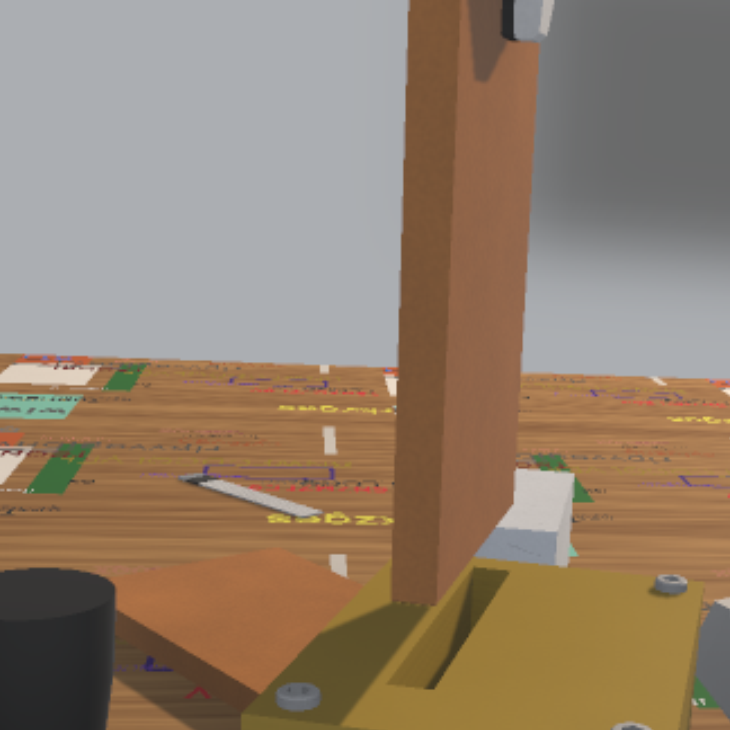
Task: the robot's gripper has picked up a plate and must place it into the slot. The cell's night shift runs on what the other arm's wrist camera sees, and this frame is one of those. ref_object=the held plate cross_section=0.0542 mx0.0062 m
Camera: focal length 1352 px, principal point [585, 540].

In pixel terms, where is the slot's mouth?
[456, 620]
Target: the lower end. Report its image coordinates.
[459, 547]
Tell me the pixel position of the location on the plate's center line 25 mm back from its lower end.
[466, 384]
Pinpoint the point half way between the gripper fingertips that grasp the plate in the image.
[482, 37]
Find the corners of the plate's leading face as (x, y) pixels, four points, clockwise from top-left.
[477, 501], [513, 504], [436, 606], [390, 601]
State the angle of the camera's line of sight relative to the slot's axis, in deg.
70
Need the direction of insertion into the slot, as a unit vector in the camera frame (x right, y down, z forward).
[-0.07, 0.96, 0.28]
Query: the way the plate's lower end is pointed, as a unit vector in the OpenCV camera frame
[-0.07, 0.96, 0.29]
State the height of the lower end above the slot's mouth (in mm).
11.8
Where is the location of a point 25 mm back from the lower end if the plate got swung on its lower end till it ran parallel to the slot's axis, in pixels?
[466, 384]
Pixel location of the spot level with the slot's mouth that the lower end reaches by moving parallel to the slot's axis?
[456, 620]
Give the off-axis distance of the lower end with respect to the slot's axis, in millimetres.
0.1
